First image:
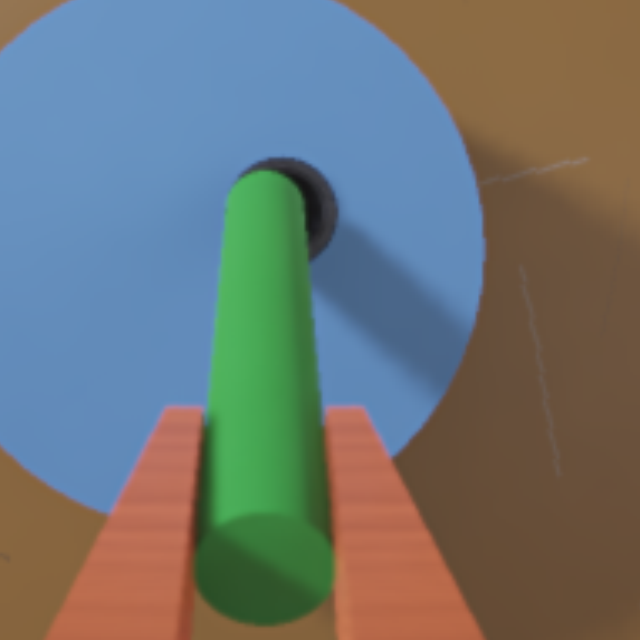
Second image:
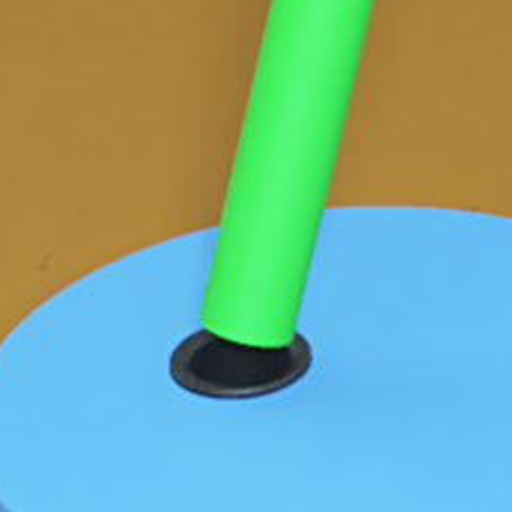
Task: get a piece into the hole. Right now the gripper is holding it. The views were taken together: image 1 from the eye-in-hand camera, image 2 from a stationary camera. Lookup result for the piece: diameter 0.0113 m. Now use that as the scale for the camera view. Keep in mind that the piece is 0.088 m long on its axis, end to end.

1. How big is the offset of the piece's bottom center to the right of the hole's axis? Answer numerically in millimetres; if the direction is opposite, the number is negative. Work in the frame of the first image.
-2.6
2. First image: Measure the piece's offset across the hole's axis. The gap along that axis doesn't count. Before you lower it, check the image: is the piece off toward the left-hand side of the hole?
Yes
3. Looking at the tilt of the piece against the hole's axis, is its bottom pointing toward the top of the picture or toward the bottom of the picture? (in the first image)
Up
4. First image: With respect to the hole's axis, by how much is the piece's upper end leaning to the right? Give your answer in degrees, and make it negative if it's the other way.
-1
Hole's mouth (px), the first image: [281, 212]
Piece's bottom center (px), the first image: [264, 208]
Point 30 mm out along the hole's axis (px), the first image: [288, 205]
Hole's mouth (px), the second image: [239, 354]
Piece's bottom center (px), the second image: [246, 327]
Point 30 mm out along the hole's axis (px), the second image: [218, 128]
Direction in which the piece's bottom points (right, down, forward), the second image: [-0.23, 0.94, 0.25]
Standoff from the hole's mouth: 4.9 mm
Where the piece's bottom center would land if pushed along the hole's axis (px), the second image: [249, 364]
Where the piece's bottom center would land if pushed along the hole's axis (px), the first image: [264, 209]
